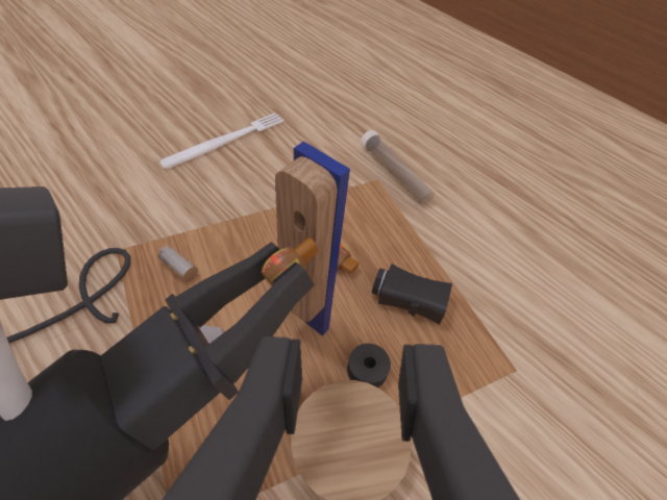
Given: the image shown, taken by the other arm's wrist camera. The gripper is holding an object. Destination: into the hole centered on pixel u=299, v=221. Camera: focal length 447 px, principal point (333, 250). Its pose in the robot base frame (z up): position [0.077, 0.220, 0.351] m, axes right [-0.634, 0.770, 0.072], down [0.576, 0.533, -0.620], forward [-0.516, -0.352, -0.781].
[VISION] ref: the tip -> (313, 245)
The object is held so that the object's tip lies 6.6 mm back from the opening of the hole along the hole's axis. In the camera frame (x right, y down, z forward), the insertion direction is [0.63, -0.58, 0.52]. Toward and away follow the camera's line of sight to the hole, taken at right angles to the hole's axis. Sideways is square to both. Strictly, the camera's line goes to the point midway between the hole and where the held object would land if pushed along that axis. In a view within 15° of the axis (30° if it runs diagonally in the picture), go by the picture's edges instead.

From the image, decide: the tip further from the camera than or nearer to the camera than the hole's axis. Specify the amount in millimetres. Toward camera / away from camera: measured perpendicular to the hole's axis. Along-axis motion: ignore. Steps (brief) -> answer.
Tip at (313, 245), hole at (299, 221)
Gap along the axis ≈ 6.6 mm
Pushed straight in, it lands at (321, 238)
Its miss has a component of 6.0 px nearer to the camera
Scale that way ≈ 0.86 px/mm
Offset = 6.0 / 0.86 = 7.0 mm
So: nearer, 7.0 mm

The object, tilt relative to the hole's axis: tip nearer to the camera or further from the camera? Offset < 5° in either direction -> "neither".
nearer

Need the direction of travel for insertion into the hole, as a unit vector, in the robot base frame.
[-1.00, 0.00, 0.00]

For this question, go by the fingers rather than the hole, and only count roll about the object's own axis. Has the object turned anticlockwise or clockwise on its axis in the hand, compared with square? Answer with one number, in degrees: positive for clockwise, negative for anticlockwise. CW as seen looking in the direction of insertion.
30

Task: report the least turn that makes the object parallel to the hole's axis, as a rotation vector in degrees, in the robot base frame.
[0, -16, 9]

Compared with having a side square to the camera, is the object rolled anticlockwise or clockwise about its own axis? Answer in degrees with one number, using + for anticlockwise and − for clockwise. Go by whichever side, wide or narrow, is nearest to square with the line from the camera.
23

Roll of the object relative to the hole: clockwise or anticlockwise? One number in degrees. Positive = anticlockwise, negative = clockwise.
-4

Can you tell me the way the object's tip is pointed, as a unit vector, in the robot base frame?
[-0.95, 0.16, 0.27]

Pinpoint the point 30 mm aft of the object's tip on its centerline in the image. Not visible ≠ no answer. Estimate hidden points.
(273, 278)

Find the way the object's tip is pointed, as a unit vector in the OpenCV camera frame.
[0.75, -0.63, 0.22]

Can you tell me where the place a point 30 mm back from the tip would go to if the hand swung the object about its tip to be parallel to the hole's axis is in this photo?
(277, 276)
